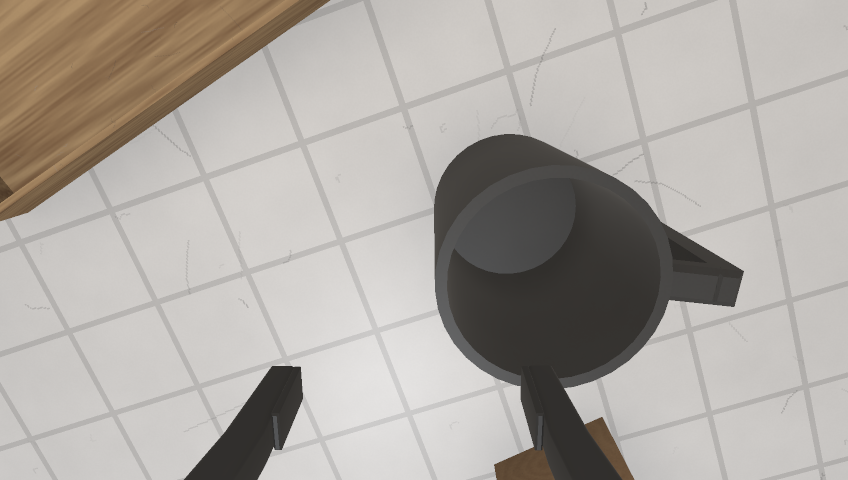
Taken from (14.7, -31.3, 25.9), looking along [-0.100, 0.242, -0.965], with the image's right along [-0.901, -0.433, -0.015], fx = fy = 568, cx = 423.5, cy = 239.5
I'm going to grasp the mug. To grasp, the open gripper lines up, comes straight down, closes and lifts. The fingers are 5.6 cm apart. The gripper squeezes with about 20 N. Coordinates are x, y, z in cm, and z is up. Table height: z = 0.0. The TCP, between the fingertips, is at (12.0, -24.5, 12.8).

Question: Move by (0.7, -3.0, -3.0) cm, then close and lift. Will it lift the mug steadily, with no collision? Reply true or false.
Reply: true
